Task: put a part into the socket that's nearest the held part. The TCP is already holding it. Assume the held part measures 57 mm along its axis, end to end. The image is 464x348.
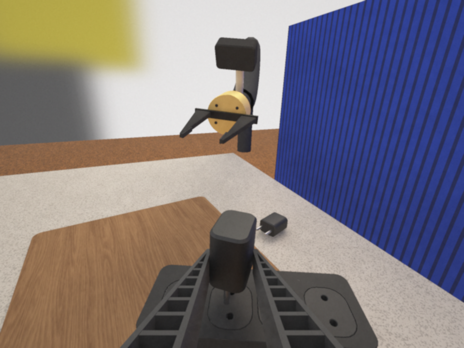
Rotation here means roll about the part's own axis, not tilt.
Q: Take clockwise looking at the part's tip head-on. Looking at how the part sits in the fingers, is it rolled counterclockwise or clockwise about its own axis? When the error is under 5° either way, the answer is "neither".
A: Counterclockwise
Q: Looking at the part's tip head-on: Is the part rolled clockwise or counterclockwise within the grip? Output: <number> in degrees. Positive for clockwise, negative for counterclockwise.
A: -17
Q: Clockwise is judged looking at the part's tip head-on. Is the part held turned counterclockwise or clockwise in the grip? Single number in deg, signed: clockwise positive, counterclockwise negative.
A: -17
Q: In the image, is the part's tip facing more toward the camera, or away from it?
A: Away
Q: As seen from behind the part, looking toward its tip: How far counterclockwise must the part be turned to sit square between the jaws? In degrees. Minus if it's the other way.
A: +17
